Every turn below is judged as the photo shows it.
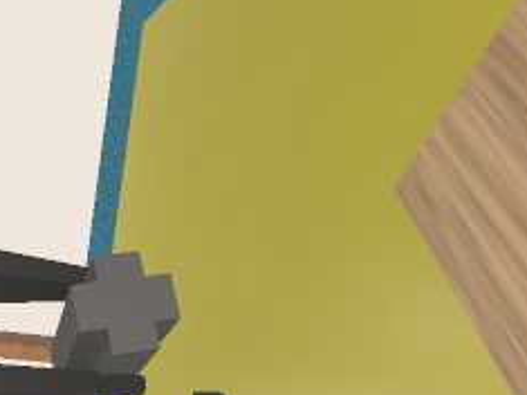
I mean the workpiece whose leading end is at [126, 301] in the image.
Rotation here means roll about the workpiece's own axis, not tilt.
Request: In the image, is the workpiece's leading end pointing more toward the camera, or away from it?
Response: Toward
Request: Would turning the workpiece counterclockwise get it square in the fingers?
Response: No
